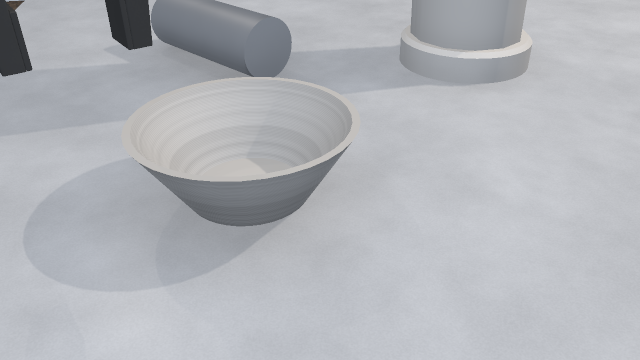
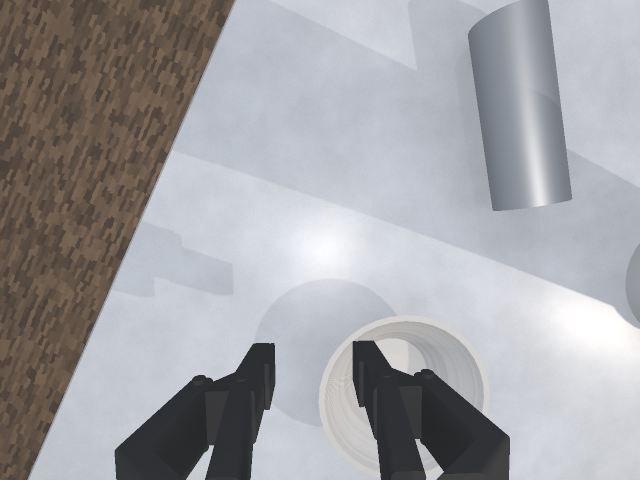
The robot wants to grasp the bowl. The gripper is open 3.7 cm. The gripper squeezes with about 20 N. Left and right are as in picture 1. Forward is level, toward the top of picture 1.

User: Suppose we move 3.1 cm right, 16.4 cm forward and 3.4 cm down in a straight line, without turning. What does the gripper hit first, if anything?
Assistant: The steel rod
